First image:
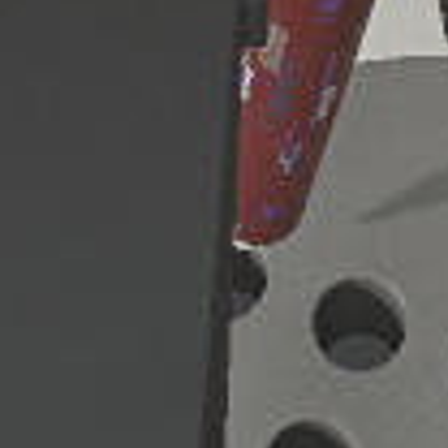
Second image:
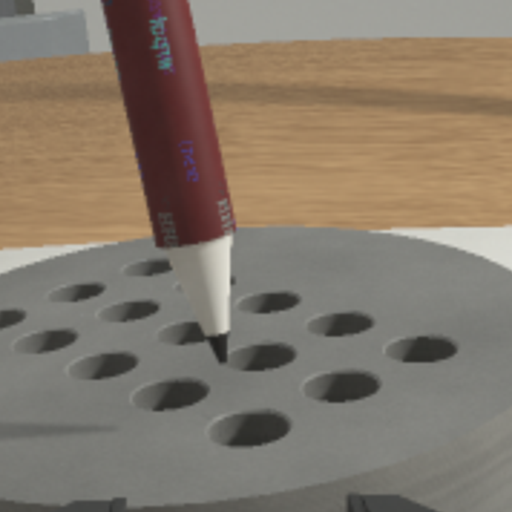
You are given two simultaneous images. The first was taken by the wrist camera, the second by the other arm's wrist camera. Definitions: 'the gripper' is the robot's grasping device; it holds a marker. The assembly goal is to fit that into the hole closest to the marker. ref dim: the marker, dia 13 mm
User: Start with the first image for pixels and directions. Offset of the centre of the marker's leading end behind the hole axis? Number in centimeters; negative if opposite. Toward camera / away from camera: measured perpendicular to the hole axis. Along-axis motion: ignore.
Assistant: -0.10
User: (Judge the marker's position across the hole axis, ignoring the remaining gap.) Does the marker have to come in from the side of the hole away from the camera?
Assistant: No
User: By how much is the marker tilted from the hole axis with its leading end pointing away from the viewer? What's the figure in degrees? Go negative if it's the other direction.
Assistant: 4
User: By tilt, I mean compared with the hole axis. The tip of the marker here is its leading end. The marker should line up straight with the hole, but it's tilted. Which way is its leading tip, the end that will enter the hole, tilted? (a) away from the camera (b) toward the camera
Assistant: a
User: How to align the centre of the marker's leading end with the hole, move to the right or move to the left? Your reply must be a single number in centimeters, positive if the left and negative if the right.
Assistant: 0.37
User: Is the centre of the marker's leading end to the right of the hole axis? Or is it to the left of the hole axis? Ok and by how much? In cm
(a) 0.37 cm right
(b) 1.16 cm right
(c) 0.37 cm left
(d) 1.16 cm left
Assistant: a
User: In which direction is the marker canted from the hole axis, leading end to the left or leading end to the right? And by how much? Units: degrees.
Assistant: 8° left
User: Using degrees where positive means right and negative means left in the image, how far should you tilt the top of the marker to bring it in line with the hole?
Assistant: -8°
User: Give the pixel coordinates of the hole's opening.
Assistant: (222,274)
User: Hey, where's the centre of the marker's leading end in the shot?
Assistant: (244,249)
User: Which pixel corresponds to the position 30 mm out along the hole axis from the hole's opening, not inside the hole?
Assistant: (207,194)
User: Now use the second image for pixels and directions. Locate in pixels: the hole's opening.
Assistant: (248,427)
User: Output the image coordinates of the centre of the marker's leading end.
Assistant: (222,362)
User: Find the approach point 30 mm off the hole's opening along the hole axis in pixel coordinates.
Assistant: (231,251)
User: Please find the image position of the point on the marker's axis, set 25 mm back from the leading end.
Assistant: (190,211)
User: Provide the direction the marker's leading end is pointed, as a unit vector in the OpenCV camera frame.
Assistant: [0.21, 0.92, 0.32]
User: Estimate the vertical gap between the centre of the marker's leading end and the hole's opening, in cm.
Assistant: 1.08
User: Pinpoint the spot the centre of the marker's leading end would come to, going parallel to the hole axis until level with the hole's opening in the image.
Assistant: (229,422)
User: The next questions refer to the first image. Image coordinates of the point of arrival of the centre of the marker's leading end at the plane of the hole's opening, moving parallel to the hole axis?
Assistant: (248,276)
